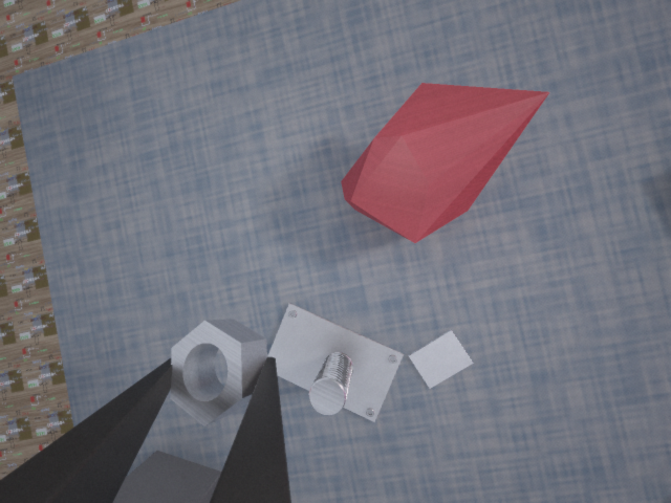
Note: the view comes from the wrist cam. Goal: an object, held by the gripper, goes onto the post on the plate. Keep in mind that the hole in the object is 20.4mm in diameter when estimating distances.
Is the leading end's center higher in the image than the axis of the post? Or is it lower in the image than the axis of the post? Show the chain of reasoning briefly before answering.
Leading end at (234, 363), post at (327, 397)
Gap along the axis ≈ 34.6 mm
Pushed straight on, it lands at (264, 341)
Its miss has a component of 52.9 px up in the image
Scale that way ≈ 1.93 px/mm
Offset = 52.9 / 1.93 = 27.4 mm
Answer: higher

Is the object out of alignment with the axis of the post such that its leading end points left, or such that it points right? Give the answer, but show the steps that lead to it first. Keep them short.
Leading end at (234, 363)
10 mm back along its center line: (217, 368)
If it were straight, that would be at (222, 372)
The difference has a component of 5.1 px left
At about 2.44 px/mm, that's 5.1 / 2.44 = 2.1 mm
Its back end leans asin(2.1 / 10) = 12° that way, so its leading end points right
Answer: right

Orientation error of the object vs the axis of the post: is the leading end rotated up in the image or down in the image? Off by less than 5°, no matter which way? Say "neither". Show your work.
Leading end at (234, 363)
10 mm back along its center line: (217, 368)
If it were straight, that would be at (222, 372)
The difference has a component of 4.0 px up in the image
At about 2.6 px/mm, that's 4.0 / 2.6 = 1.5 mm
Its back end leans asin(1.5 / 10) = 9° that way, so its leading end points down in the image
Answer: down

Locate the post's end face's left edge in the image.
(309, 396)

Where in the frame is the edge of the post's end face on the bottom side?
(327, 415)

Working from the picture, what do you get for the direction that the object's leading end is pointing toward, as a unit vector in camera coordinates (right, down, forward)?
[0.33, 0.17, 0.93]

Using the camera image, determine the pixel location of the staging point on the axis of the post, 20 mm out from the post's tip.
(319, 417)
